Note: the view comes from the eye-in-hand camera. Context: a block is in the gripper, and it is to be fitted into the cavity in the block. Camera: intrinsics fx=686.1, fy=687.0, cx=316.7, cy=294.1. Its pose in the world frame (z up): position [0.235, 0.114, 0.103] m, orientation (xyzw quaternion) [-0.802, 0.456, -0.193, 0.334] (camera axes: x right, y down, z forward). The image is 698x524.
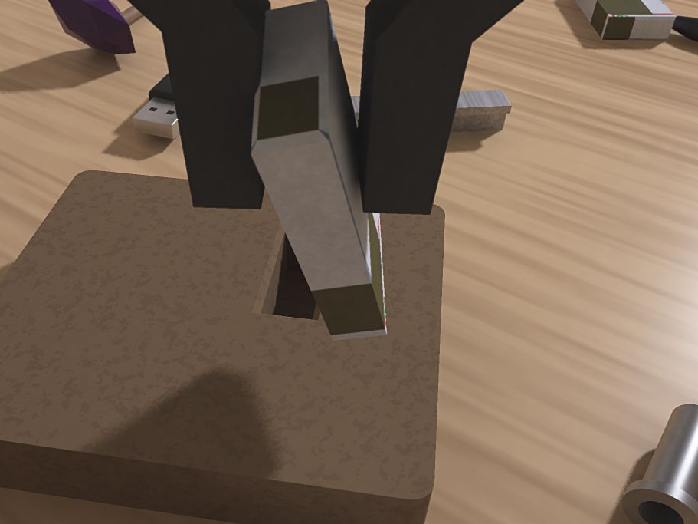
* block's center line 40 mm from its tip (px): (294, 78)
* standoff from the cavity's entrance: 14.1 mm

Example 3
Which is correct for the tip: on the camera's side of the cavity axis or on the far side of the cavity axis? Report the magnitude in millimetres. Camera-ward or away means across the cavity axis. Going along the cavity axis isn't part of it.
camera's side, 17.7 mm
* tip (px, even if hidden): (358, 277)
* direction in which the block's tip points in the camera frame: [0.23, 0.52, 0.82]
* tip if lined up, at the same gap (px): (296, 207)

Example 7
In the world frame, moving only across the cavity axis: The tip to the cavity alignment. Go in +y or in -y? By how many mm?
+y, 17.8 mm

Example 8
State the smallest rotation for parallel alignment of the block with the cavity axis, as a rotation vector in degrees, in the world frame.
[5, 18, 0]

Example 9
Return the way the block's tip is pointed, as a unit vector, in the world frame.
[0.30, -0.09, -0.95]
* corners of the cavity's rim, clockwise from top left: (285, 225), (331, 229), (312, 314), (260, 308)

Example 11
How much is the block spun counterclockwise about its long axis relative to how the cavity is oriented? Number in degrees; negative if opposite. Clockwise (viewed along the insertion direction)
7.4
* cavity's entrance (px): (297, 266)

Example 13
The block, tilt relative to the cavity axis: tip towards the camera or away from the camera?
away

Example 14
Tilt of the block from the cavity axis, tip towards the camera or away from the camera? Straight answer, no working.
away

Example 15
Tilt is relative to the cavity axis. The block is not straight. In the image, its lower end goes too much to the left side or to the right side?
right
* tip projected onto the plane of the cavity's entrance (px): (354, 337)
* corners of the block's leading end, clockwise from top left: (337, 227), (375, 222), (381, 333), (339, 337)

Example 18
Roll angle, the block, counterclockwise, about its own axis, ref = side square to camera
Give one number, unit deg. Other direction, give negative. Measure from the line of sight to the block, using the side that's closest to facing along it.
-13.0
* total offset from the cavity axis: 20.5 mm
